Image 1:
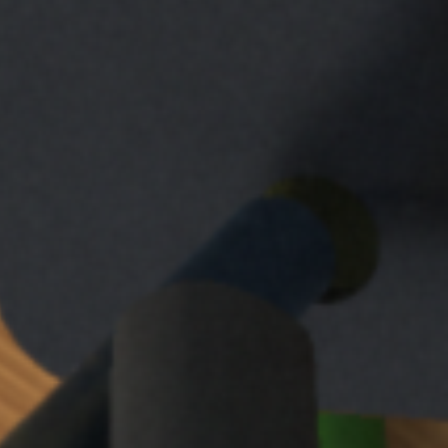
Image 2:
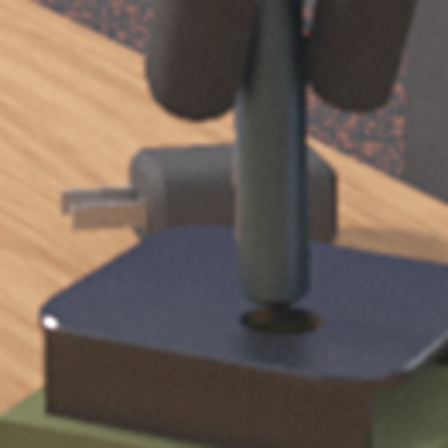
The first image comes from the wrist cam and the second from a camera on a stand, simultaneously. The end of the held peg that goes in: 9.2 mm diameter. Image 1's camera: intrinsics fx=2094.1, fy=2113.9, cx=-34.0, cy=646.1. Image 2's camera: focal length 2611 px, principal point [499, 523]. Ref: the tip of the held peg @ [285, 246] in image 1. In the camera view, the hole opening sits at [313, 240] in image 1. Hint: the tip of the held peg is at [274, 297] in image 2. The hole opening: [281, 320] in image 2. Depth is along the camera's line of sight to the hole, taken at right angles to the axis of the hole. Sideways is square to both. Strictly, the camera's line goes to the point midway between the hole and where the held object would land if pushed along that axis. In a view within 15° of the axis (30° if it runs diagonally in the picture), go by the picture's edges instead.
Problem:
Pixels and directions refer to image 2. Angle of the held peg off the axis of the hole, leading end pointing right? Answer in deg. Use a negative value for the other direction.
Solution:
2
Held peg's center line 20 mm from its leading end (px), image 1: [172, 364]
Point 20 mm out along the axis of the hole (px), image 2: [284, 169]
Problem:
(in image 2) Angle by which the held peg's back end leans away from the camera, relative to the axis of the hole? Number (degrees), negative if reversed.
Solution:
1
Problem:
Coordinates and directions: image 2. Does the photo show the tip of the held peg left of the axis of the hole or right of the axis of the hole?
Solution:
Left
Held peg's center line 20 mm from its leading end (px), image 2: [271, 144]
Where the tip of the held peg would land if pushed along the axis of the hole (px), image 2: [274, 317]
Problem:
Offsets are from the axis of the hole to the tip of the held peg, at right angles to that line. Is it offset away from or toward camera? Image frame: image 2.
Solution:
Away
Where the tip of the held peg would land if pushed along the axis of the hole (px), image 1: [297, 232]
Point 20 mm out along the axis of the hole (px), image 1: [215, 358]
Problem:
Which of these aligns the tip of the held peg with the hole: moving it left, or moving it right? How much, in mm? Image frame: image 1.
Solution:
1.4 mm right
